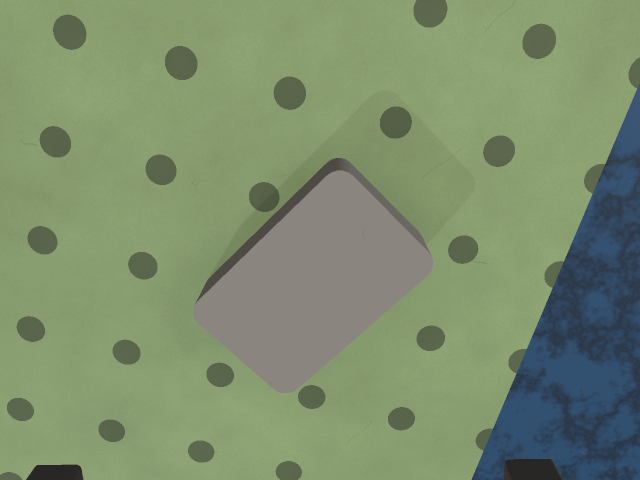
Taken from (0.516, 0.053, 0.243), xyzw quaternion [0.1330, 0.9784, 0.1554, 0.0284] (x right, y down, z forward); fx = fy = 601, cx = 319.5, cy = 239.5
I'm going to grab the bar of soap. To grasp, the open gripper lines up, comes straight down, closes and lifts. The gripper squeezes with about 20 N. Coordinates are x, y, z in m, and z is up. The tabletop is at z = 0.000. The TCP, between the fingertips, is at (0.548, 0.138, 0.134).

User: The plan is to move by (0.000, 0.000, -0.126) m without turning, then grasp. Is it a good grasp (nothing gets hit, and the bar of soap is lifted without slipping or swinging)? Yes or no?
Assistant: Yes

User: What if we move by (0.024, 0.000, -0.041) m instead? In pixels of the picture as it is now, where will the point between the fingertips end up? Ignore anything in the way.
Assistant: (220, 395)

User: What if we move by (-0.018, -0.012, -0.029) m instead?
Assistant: (351, 344)

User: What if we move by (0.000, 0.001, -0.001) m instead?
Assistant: (293, 474)

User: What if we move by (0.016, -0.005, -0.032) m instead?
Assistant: (237, 391)

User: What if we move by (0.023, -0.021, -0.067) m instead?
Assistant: (215, 295)
